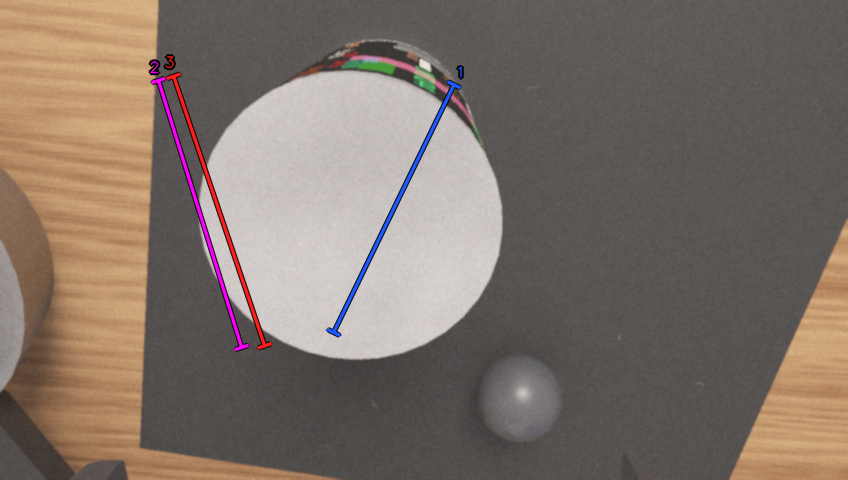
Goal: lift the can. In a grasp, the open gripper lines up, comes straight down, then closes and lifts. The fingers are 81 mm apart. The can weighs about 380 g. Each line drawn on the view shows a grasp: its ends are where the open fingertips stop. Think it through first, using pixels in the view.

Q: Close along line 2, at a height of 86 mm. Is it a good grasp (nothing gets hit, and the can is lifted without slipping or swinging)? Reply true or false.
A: Open fingertips: (158, 80) and (241, 347)
Way in: clear.
Between the pads: nothing. They close 5 mm to the side of it.
Answer: false
